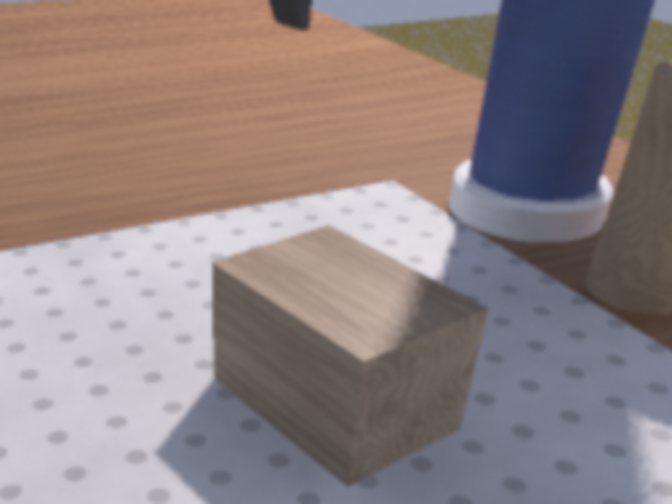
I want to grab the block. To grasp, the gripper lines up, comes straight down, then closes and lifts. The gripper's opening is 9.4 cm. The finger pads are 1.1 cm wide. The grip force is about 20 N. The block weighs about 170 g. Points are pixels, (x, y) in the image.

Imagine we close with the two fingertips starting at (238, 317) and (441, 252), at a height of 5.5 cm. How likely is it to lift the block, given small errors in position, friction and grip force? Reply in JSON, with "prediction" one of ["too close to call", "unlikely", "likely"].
{"prediction": "too close to call"}
